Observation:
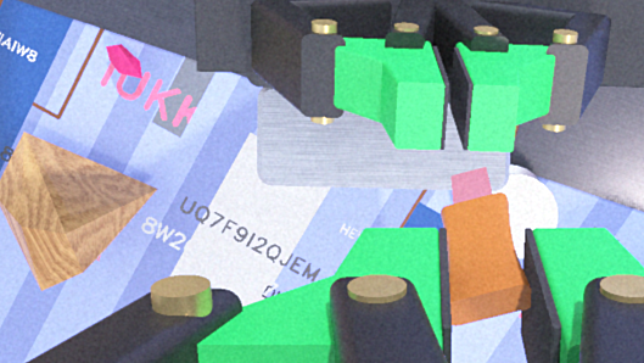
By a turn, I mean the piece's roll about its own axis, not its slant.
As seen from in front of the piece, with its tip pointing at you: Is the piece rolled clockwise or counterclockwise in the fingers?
clockwise
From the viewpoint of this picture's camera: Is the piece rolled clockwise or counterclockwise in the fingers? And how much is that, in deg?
counterclockwise, 15 degrees
